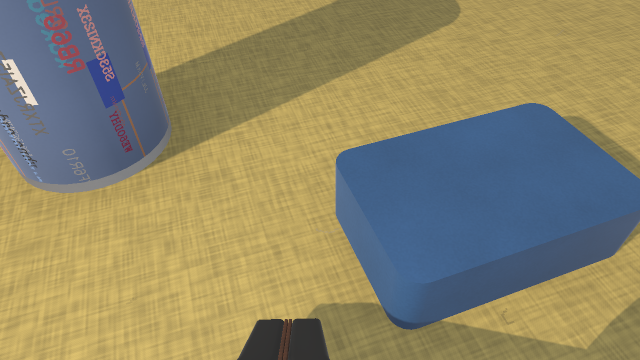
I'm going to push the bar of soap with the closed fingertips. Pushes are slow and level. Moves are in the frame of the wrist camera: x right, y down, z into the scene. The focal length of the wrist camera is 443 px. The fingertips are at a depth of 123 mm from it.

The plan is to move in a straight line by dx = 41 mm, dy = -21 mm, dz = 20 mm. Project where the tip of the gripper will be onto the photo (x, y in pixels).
[420, 252]

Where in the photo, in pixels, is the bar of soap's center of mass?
[478, 202]

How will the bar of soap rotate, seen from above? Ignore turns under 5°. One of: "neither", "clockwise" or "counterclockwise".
neither
